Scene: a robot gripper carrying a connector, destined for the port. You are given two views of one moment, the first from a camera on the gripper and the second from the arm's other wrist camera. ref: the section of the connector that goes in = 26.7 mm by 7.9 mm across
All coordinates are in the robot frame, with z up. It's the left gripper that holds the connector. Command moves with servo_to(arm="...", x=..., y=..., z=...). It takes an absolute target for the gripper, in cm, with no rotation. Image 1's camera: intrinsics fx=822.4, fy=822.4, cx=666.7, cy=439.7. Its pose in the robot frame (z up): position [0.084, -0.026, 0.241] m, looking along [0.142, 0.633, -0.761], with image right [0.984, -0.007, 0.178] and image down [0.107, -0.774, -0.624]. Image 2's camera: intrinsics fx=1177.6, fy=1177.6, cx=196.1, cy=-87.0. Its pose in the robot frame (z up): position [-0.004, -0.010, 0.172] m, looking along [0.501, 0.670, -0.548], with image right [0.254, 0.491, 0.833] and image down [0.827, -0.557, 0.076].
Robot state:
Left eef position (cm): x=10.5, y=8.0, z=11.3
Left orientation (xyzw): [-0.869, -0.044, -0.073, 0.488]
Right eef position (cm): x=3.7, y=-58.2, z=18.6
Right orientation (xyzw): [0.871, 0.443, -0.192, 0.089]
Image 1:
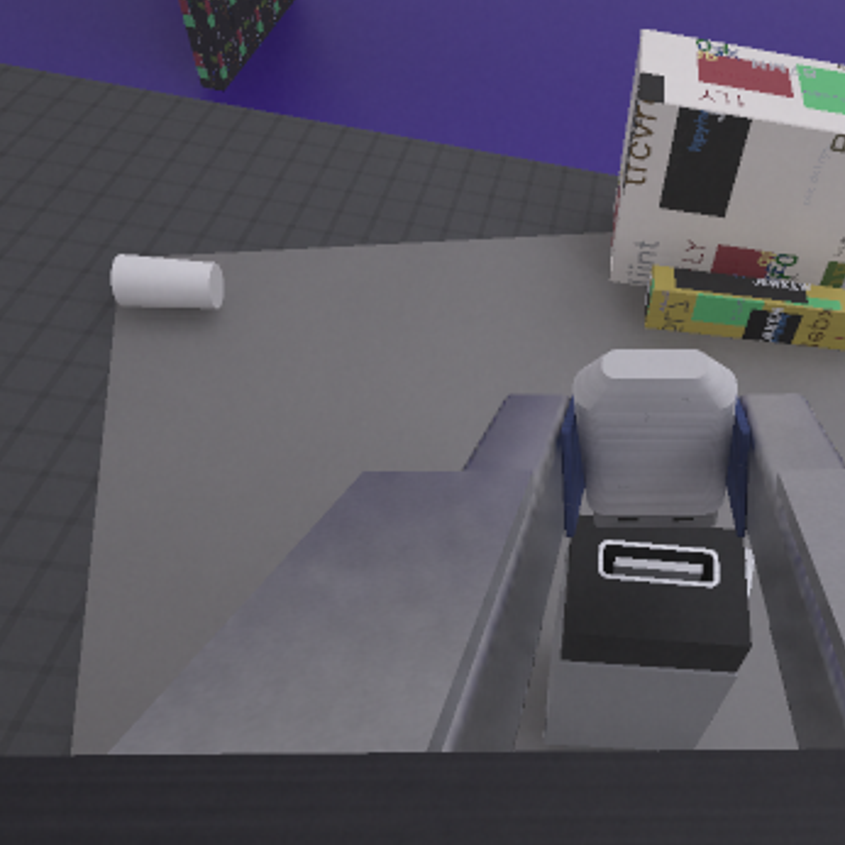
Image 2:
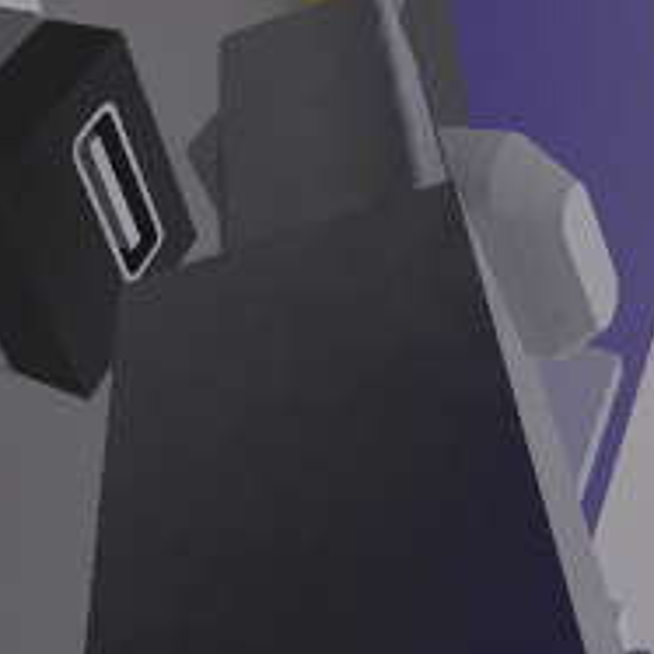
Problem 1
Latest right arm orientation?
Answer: [0.871, 0.443, -0.192, 0.089]
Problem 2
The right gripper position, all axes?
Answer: x=3.7, y=-58.2, z=18.6
